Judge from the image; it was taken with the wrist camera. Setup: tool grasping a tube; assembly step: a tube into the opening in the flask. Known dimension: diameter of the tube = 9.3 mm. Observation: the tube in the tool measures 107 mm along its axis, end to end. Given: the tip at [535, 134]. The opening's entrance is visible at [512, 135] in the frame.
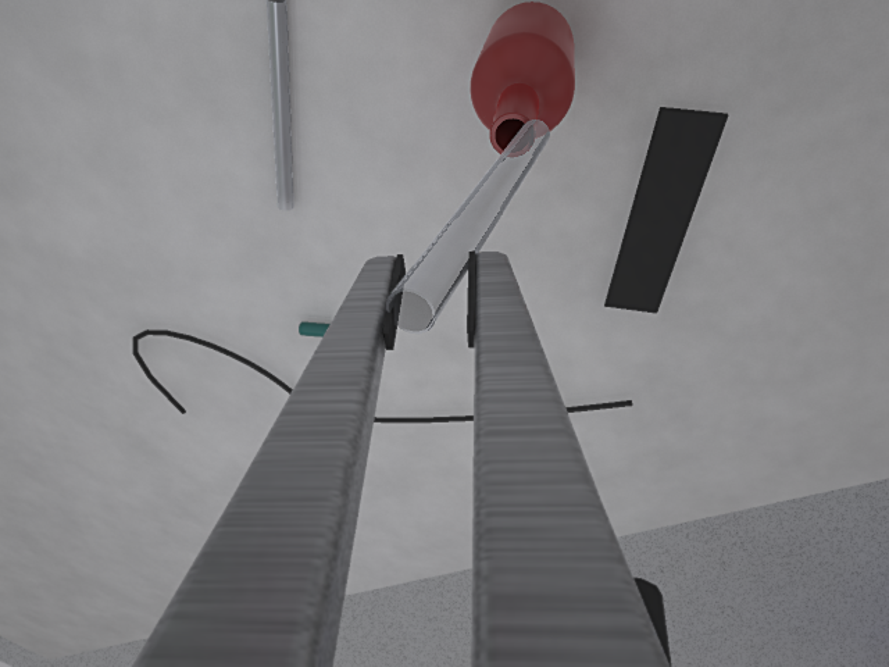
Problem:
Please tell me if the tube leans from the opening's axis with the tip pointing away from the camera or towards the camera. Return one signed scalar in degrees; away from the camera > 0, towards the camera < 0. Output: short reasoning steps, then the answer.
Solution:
Tip at [535, 134]
50 mm back along its center line: [494, 192]
If it were straight, that would be at [526, 207]
The difference has a component of 9.6 px towards the camera
At about 3.67 px/mm, that's 9.6 / 3.67 = 2.6 mm
Its rear end leans asin(2.6 / 50) = 3° that way, so its tip points away from the camera
So: 3
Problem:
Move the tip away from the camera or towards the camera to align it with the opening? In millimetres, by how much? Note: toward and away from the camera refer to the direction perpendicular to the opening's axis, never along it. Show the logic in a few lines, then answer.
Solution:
Tip at [535, 134], opening at [512, 135]
Gap along the axis ≈ 1.0 mm
Pushed straight in, it lands at [535, 133]
Its miss has a component of 5.5 px towards the camera
Scale that way ≈ 3.11 px/mm
Offset = 5.5 / 3.11 = 1.8 mm
So: 1.8 mm away
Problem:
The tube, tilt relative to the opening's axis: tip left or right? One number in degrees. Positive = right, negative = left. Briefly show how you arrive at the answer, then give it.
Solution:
Tip at [535, 134]
50 mm back along its center line: [494, 192]
If it were straight, that would be at [526, 207]
The difference has a component of 33.8 px left
At about 4.0 px/mm, that's 33.8 / 4.0 = 8.4 mm
Its rear end leans asin(8.4 / 50) = 10° that way, so its tip points right
So: 10
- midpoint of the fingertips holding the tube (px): [436, 261]
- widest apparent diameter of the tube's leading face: 30 px
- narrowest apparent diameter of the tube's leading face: 29 px
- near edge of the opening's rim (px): [514, 118]
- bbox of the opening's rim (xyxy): [495, 118, 529, 152]
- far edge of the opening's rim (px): [509, 152]
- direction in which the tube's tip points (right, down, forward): [0.32, -0.56, 0.77]
